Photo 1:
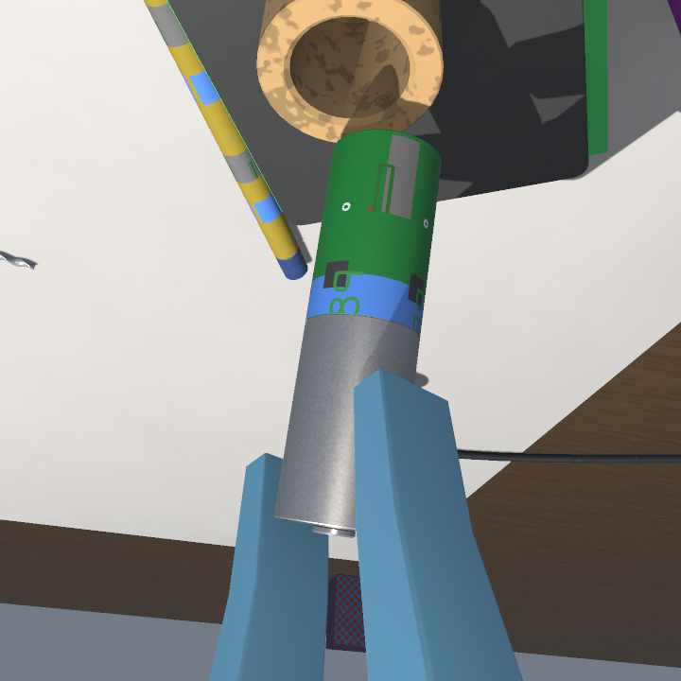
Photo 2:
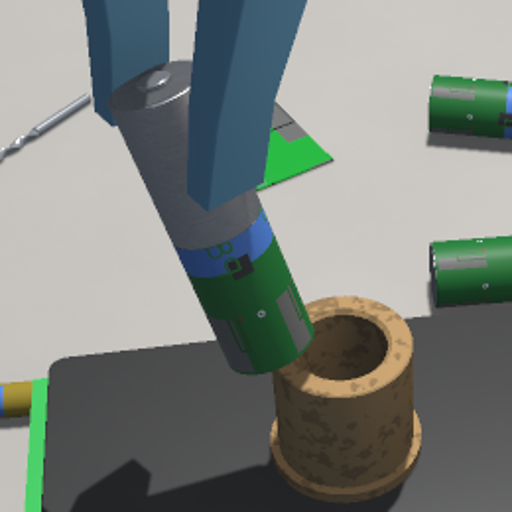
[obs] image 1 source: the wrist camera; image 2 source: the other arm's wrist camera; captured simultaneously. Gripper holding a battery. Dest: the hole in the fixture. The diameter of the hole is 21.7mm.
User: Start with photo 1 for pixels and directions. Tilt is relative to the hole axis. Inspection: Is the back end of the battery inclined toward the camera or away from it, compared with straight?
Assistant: The back end is inclined 18° away from the camera.
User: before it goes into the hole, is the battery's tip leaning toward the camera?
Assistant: yes
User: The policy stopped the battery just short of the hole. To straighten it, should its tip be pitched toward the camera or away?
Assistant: Its tip should be pitched away from the camera.
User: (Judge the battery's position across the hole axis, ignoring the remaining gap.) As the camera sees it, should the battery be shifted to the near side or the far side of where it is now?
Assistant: the near side
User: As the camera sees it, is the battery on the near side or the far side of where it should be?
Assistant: the far side
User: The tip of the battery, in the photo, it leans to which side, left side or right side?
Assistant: right
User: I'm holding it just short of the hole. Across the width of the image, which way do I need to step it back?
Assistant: To the left.
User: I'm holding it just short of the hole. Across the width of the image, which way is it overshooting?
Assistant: To the right.
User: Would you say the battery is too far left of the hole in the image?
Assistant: No
